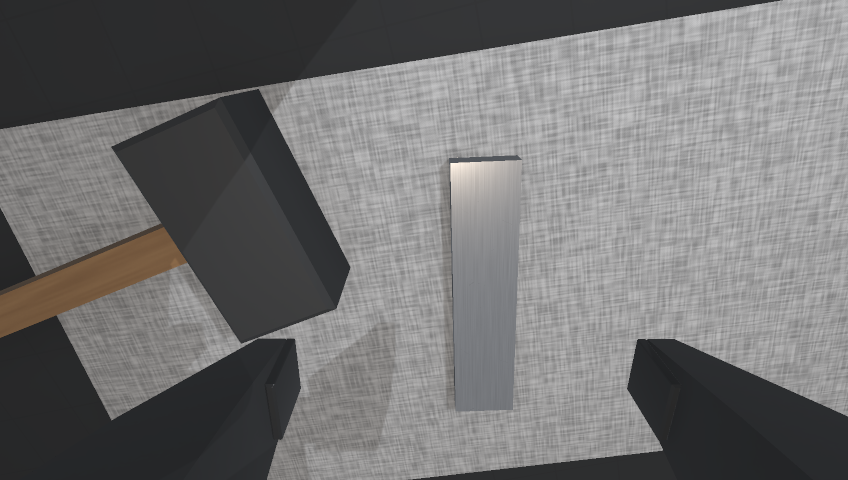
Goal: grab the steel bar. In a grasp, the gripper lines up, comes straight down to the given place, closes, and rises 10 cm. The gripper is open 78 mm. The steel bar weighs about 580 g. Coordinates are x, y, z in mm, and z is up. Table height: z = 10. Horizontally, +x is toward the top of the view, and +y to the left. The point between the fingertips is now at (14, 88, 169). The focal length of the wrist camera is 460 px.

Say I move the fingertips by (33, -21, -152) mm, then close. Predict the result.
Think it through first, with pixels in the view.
Open fingertips: (407, 126) and (559, 127)
Their height above the table: 7 mm
Way in: clear.
Between the pads: nothing. They close 9 mm to the side of it.
Answer: The fingers miss it, and close on air.

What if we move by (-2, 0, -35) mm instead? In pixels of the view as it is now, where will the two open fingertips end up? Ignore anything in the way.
(328, 296) and (582, 297)

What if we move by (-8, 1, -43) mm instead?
(329, 301) and (568, 302)

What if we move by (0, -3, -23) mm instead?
(330, 313) and (609, 314)

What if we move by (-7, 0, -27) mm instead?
(323, 325) and (588, 325)
